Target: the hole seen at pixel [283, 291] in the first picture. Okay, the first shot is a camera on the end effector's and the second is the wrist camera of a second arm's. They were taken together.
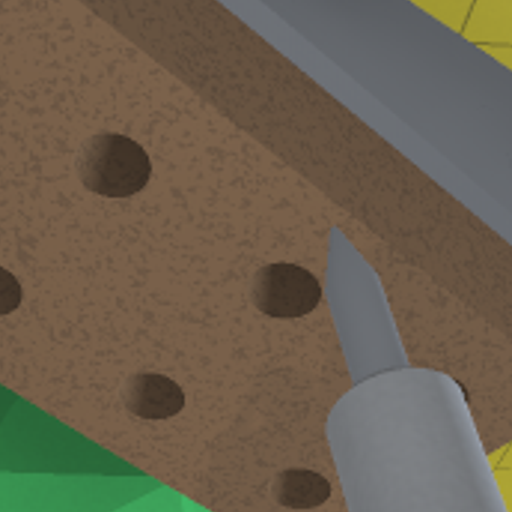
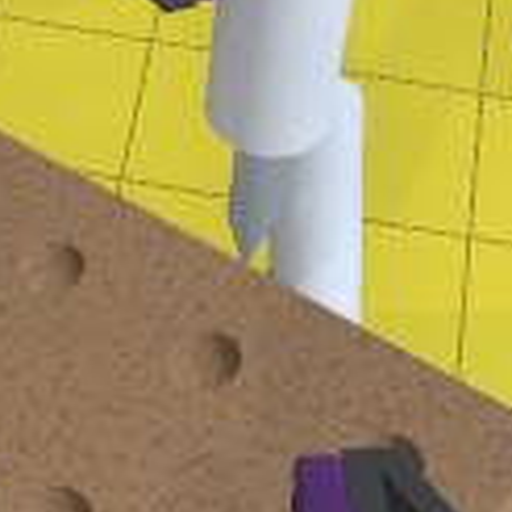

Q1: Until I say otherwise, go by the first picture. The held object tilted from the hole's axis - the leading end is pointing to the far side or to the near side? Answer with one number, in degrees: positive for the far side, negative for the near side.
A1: -3
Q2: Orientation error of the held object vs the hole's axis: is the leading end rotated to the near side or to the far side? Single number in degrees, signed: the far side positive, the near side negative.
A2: -3
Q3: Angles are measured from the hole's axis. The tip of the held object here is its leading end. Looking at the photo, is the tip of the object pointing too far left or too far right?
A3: It's pointing too far left.
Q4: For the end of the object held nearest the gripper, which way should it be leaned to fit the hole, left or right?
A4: left
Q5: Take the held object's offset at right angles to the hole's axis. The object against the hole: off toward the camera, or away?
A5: toward the camera
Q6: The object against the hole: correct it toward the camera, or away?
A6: away
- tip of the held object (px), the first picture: (334, 229)
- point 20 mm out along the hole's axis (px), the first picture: (269, 446)
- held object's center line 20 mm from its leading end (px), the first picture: (388, 395)
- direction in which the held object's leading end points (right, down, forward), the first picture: [-0.30, -0.70, 0.64]
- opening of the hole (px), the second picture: (204, 360)
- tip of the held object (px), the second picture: (244, 261)
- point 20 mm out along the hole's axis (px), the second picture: (162, 222)
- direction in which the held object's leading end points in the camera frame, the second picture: [-0.05, 0.69, 0.72]
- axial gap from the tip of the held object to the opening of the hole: 2 mm
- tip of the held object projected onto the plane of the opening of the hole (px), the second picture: (248, 276)
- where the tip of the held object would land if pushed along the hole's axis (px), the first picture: (335, 214)
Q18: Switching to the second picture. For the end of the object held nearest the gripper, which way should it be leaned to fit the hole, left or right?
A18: left
